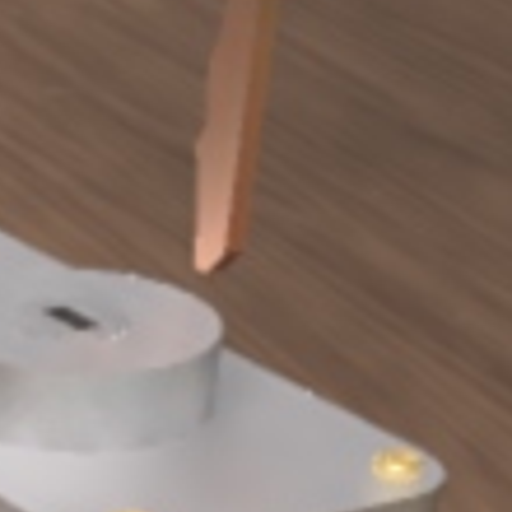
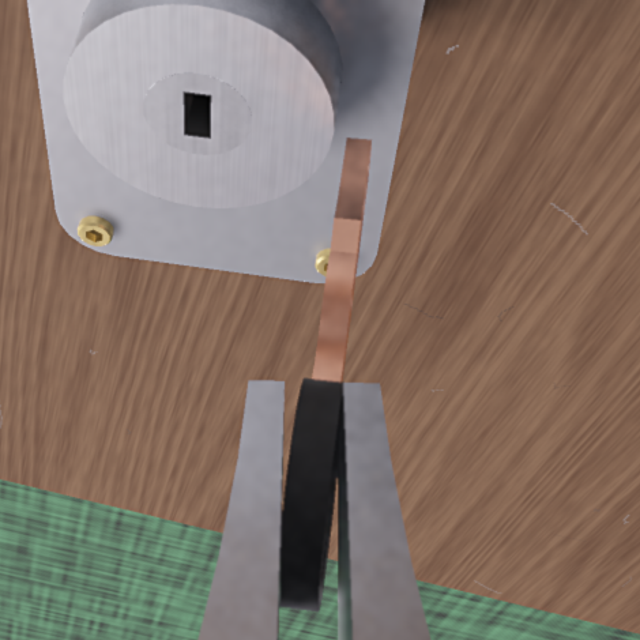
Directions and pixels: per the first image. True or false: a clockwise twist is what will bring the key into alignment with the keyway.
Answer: True
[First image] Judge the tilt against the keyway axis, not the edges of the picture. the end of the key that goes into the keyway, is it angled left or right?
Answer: left
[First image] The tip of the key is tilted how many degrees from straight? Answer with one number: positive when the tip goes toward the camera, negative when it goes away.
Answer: -4°
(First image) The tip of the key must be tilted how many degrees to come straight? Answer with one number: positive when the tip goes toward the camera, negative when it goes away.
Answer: +4°
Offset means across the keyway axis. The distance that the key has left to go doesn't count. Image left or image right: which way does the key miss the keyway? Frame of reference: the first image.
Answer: Image right
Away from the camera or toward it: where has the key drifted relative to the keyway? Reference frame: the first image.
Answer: Away from it
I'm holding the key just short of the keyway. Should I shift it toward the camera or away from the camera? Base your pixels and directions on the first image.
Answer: I should shift it toward the camera.
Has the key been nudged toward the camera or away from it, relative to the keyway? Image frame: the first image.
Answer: Away from it
